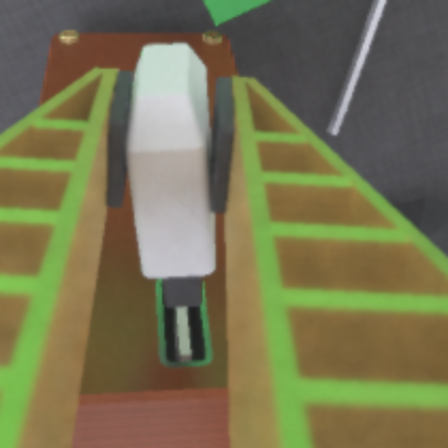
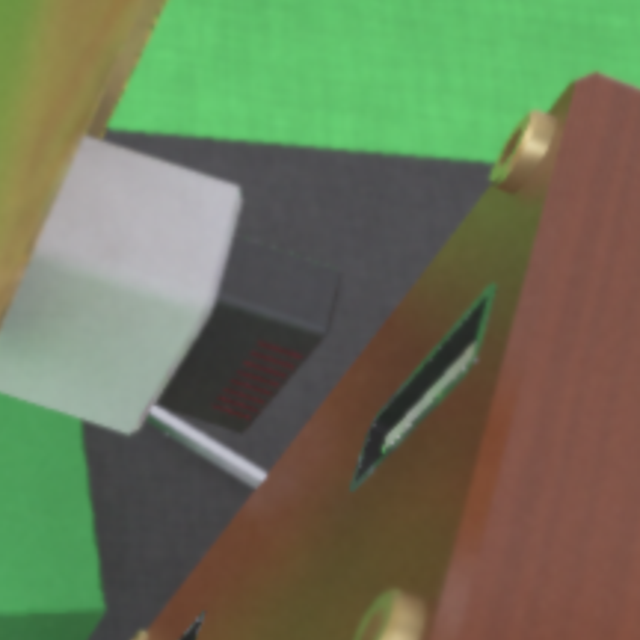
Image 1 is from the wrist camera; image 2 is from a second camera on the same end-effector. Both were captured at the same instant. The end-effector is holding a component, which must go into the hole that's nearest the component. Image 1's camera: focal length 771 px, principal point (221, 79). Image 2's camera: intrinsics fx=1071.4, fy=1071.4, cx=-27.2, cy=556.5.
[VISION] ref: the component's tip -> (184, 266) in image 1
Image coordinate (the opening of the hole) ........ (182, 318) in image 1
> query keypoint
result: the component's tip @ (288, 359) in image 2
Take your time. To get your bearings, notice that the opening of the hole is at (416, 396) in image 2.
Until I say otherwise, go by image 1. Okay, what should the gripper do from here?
Swing the component's tail end 6° to the right and 3° further from the camera, pivoting on its tip. Roll it 5° anticlockwise, as seen from its tail end. Shift the component 1.9 mm nearer to the camera. Then slide it straight in.

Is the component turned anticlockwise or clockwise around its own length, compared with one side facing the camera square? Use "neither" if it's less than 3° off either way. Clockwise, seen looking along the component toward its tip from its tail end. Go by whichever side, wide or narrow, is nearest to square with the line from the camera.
clockwise
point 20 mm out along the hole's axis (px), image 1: (187, 227)
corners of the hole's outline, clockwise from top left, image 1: (161, 280), (197, 279), (206, 360), (166, 362)
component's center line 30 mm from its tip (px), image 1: (169, 120)
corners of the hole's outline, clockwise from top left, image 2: (490, 291), (470, 362), (354, 485), (373, 423)
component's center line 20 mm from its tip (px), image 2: (54, 282)
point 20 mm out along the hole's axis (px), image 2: (180, 299)
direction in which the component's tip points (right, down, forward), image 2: [0.95, 0.31, 0.01]
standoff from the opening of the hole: 10.0 mm
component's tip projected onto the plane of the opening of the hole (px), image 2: (405, 407)
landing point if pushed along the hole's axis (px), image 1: (182, 310)

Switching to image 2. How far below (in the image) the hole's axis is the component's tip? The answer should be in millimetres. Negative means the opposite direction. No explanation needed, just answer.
1.1

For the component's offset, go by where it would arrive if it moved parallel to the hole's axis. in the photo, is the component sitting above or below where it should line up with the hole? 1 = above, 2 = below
2
